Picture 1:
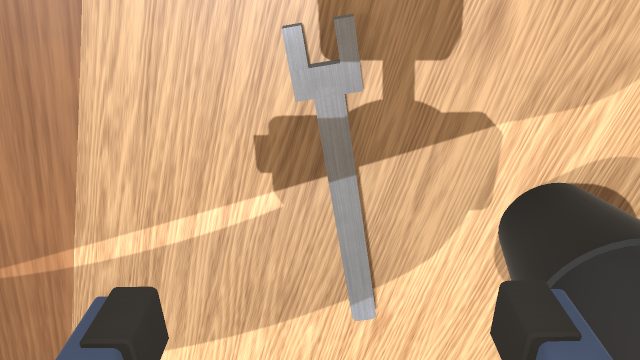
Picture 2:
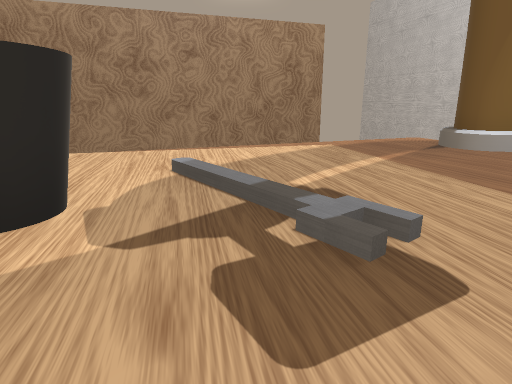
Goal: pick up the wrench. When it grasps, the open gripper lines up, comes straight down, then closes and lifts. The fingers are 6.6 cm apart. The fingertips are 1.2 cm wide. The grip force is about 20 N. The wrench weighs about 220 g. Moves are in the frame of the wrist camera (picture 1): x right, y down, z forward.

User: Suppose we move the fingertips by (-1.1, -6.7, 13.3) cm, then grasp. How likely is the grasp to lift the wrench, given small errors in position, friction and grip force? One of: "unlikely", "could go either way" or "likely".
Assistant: could go either way
